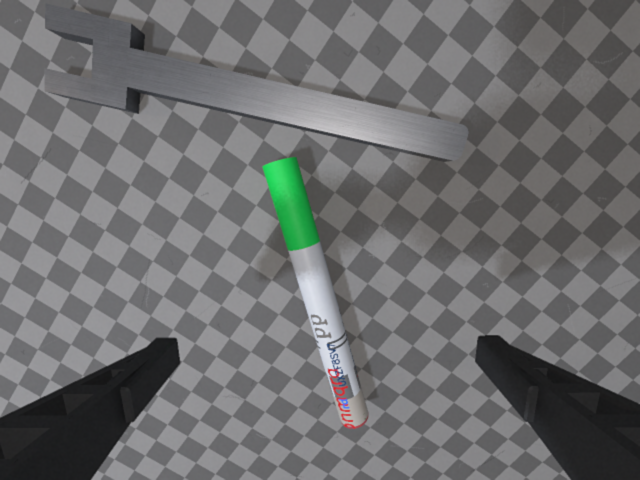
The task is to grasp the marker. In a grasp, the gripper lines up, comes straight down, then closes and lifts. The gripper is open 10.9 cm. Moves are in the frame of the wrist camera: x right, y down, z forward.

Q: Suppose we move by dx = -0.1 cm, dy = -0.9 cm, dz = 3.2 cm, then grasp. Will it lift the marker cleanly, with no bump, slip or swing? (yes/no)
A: no

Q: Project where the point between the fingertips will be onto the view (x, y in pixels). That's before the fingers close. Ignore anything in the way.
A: [321, 304]

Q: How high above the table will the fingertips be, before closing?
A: 1.4 cm

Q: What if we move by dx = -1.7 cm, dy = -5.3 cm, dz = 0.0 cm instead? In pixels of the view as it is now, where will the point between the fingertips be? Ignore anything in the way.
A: [279, 206]

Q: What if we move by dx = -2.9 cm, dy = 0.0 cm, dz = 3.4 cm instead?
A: [266, 322]
